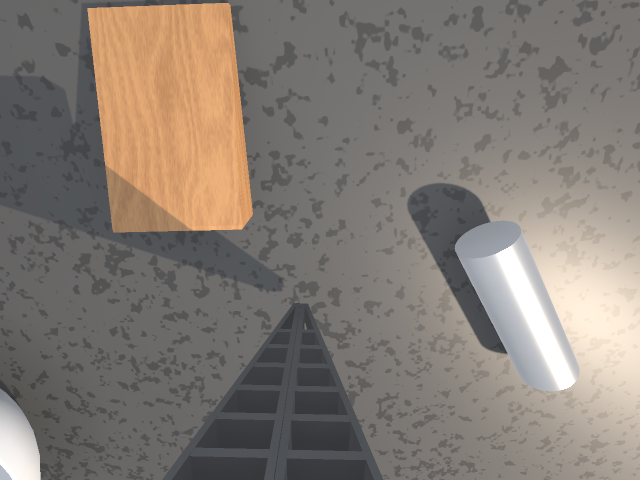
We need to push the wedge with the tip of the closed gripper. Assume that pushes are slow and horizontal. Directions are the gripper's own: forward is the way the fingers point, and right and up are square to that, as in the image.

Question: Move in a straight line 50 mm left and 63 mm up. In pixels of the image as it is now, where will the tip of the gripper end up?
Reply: (189, 190)

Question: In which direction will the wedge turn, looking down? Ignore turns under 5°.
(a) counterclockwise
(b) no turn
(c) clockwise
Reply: b

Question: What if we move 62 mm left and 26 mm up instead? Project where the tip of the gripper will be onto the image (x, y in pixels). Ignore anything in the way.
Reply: (175, 263)
